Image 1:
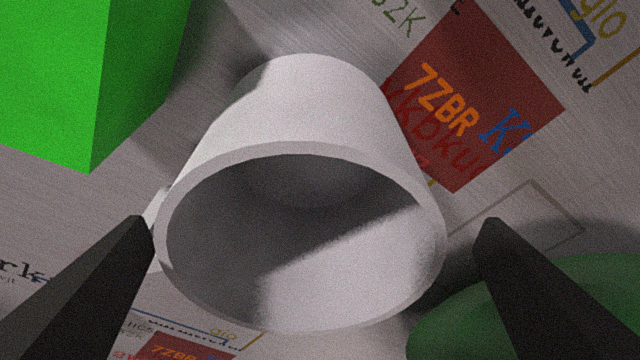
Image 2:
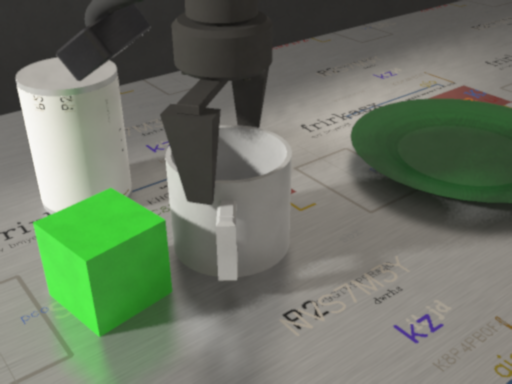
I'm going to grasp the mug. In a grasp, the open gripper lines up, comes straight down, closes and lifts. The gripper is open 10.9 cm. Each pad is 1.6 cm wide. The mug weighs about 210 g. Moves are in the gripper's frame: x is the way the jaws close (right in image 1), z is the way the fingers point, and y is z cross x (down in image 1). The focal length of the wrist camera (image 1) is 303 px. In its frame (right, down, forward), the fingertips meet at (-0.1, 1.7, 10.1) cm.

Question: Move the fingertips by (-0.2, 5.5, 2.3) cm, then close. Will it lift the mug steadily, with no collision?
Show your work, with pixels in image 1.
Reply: Open fingertips: (201, 274) and (419, 275)
Their height above the table: 4.2 cm
Way in: clear.
The fingers overlap it by 3.4 cm from their tips.
They only catch its edge, so the first finger pushes it aside.
Answer: No

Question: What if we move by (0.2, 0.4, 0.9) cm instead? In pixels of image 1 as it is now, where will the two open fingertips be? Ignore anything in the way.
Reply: (171, 221) and (469, 223)

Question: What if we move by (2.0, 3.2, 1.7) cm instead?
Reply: (237, 255) and (484, 256)

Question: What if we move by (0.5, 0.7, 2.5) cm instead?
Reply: (194, 200) and (458, 202)
